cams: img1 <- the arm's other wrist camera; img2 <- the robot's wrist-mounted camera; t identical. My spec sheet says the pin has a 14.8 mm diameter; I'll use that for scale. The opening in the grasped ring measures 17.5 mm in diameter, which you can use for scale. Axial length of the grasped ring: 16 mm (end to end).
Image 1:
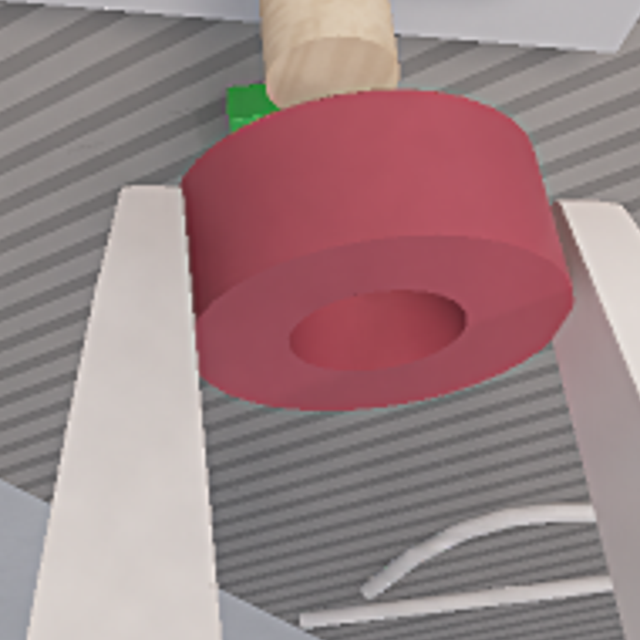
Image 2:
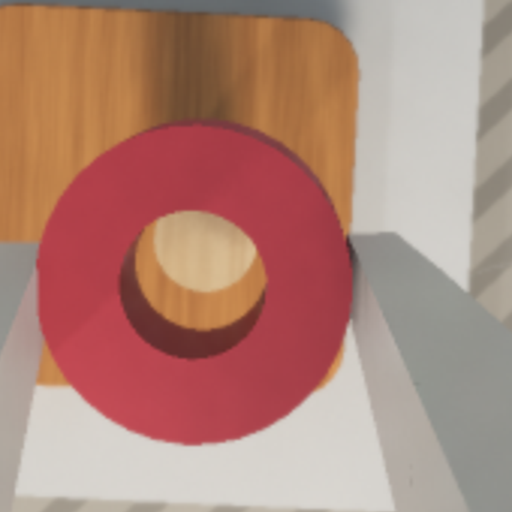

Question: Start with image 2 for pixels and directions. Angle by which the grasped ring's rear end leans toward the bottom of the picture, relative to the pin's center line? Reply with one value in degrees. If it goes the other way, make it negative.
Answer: -2.1
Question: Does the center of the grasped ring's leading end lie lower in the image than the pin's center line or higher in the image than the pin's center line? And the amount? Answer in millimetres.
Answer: 0.0 mm
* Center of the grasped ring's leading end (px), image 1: (350, 194)
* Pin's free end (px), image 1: (332, 79)
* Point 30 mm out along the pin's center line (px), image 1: (357, 313)
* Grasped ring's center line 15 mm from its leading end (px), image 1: (374, 320)
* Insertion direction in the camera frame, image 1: [0.03, -0.82, 0.58]
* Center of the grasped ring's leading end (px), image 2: (201, 262)
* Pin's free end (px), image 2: (205, 240)
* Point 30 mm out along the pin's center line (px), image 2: (208, 286)
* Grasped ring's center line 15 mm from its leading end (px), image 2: (193, 283)
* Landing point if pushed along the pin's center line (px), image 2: (201, 240)
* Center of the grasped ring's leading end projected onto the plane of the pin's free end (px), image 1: (337, 79)
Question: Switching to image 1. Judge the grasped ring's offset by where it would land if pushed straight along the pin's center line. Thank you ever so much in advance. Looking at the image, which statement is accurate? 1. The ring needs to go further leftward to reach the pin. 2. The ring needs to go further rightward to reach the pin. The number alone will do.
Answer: 1
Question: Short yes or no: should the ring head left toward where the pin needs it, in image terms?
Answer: Yes
